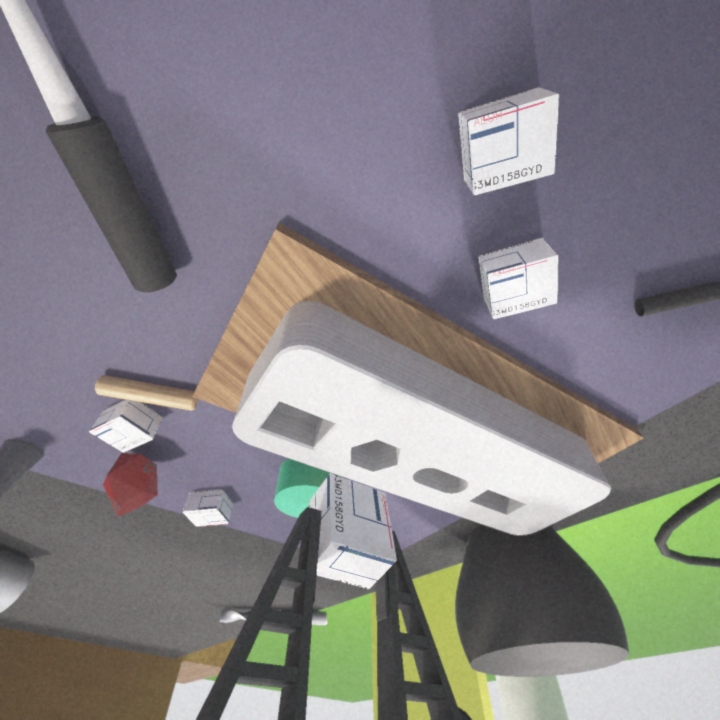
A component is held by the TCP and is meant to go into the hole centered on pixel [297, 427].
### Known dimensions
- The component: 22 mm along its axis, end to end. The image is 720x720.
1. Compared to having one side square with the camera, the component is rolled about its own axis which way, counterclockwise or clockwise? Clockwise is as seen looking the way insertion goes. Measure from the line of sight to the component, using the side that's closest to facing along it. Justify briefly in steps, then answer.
Across its leading end, its midline runs from [319, 487] to [373, 505]
Square to the camera, that would run from [315, 499] to [378, 494]
So it's rolled about 32° clockwise
Final answer: Clockwise
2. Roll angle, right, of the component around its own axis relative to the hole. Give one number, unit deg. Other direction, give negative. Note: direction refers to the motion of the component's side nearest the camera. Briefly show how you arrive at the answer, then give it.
Across its leading end, its midline runs from [319, 487] to [373, 505]
Matched to the hole, that would run from [319, 486] to [373, 506]
So it's rolled about 1° left
Final answer: -1
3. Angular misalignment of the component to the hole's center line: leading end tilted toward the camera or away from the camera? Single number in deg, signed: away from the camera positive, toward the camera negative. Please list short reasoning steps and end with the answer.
If it were straight, the component would be seen about 61° from end-on
It's seen about 49° from end-on
Its tail end leans 61 - 49 = 12° toward the camera, so its leading end points away from the camera
Final answer: 12
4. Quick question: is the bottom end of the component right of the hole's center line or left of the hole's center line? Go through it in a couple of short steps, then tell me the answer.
Leading end at [347, 496], hole at [297, 427]
Gap along the axis ≈ 34.1 mm
Pushed straight in, it lands at [349, 410]
Its miss has a component of 50.3 px right
Scale that way ≈ 2.67 px/mm
Offset = 50.3 / 2.67 = 18.8 mm
Final answer: Right
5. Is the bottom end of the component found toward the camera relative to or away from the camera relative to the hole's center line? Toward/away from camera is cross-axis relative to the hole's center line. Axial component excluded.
Toward
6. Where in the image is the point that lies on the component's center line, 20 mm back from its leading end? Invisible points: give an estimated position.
[350, 559]
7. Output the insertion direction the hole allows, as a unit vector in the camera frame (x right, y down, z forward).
[0.00, -0.66, 0.75]
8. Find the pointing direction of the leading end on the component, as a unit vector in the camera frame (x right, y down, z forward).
[-0.08, -0.49, 0.87]
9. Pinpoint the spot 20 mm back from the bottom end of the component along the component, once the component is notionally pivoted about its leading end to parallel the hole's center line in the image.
[345, 567]
